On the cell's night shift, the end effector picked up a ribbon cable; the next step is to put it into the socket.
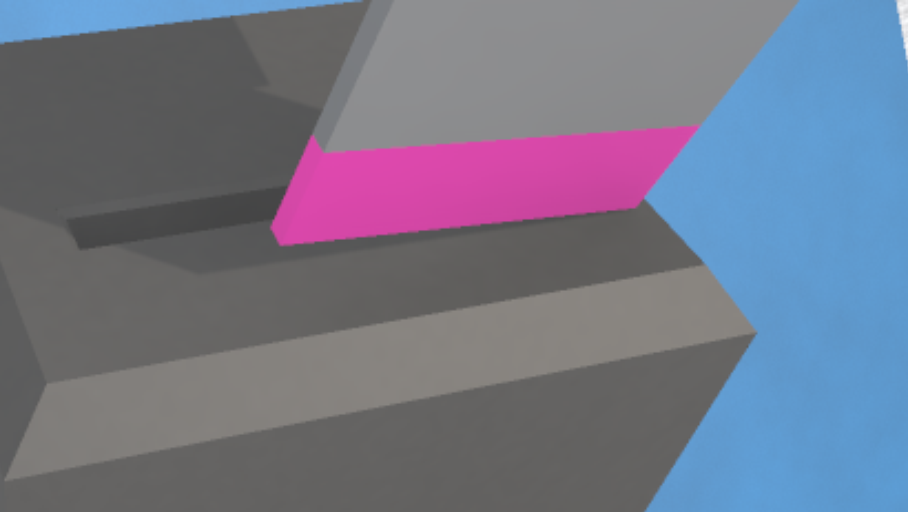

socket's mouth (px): (286, 195)
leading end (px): (465, 217)
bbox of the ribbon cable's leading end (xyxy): [270, 192, 635, 245]
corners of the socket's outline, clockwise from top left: (65, 212), (473, 151), (496, 179), (80, 244)
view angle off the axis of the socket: 56.4 degrees
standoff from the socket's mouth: 1.3 mm
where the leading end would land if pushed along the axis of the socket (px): (455, 246)
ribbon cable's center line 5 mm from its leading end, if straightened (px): (506, 91)
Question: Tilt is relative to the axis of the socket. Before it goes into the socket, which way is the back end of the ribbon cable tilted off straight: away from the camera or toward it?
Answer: The back end is tilted 3.4° toward the camera.
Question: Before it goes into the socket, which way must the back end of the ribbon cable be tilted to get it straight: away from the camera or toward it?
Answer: The back end must be tilted 3.4° away from the camera.
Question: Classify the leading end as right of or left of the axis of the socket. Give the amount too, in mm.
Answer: right, 6.8 mm
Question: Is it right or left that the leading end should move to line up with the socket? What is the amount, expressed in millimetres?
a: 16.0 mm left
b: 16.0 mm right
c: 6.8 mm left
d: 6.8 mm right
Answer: c
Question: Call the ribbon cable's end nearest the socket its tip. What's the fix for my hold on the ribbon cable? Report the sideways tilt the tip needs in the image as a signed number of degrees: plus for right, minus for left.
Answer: 12.2°
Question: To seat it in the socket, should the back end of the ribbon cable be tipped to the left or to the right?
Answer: left
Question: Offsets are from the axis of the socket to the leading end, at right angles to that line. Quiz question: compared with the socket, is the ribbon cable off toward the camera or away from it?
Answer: Toward it
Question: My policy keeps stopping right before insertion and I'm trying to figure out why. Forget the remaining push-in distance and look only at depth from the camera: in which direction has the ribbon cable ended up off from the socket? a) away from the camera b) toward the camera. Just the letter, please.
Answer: b
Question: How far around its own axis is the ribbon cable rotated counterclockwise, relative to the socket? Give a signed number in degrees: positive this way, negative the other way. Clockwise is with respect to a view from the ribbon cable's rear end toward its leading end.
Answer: 4.5
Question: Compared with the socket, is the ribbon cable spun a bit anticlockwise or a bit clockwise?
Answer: anticlockwise
